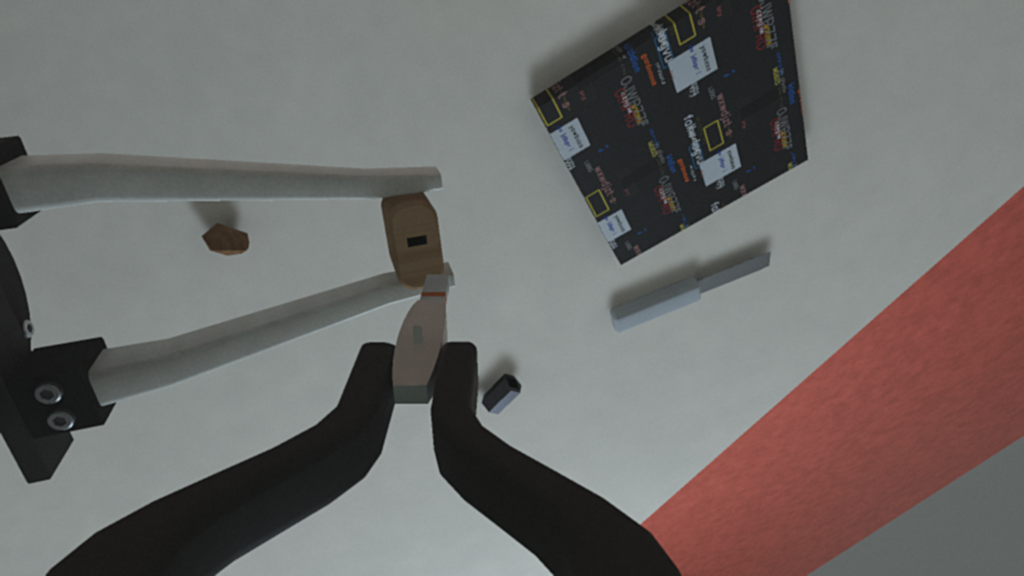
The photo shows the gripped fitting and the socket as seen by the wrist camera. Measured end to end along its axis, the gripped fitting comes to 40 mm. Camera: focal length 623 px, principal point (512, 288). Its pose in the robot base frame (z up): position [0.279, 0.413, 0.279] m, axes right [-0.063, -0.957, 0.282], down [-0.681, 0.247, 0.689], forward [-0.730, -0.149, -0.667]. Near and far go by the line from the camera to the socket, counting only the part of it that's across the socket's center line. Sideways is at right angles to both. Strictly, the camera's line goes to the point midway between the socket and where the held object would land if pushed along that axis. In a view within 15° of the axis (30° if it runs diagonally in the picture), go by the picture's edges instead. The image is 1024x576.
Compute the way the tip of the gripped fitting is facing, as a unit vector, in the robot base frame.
[-0.35, -0.24, -0.91]
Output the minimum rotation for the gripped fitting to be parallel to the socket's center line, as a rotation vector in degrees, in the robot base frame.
[16, 0, -6]
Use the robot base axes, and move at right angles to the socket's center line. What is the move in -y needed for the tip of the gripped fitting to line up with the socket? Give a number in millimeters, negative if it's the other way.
-0.2
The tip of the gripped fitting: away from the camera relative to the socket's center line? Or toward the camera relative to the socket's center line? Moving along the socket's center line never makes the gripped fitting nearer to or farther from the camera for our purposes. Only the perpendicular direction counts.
toward
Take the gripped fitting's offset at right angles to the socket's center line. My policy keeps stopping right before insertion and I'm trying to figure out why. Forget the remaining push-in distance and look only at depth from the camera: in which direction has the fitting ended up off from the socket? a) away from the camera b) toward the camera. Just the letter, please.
b
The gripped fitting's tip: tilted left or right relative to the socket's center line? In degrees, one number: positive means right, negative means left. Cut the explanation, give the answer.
17
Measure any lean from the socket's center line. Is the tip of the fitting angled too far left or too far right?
Too far right
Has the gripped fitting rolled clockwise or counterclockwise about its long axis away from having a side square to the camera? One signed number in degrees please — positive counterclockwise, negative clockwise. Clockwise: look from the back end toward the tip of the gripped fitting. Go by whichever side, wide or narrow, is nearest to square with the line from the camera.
16
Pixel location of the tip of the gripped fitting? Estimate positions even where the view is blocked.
(438, 278)
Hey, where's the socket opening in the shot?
(417, 241)
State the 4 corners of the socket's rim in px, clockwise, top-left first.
(406, 238), (426, 234), (427, 244), (408, 247)
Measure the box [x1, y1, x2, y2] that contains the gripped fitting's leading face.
[426, 274, 450, 283]
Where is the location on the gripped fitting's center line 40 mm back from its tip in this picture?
(411, 393)
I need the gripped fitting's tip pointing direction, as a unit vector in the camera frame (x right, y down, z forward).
[0.00, -0.45, 0.89]
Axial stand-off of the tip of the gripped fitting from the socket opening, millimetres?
29.1 mm
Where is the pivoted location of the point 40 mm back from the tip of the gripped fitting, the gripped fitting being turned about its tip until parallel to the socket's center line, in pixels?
(488, 377)
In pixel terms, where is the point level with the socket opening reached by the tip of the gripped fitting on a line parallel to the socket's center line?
(416, 234)
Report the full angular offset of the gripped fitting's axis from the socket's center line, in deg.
17°
